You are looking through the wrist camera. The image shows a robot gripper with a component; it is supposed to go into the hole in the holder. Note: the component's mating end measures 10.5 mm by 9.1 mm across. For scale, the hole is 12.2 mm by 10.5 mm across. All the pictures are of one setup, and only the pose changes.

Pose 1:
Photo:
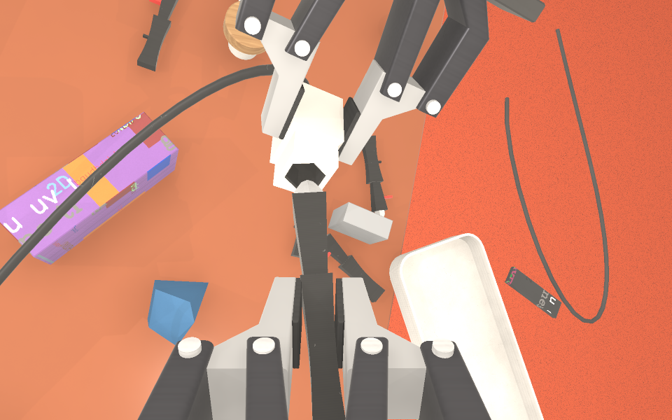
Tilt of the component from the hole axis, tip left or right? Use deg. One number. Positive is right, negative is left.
-6
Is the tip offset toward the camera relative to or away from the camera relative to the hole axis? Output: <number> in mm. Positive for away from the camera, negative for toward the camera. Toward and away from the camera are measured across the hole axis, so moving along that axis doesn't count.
+1.5
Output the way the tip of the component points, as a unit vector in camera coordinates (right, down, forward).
[-0.11, -0.81, 0.58]

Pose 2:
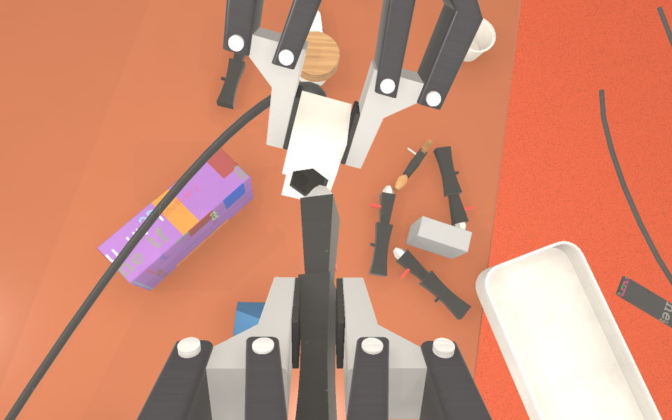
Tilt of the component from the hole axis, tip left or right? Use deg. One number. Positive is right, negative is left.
-6
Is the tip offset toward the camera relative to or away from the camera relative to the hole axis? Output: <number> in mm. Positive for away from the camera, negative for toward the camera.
+1.6
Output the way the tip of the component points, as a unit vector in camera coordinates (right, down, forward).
[-0.02, -0.77, 0.64]
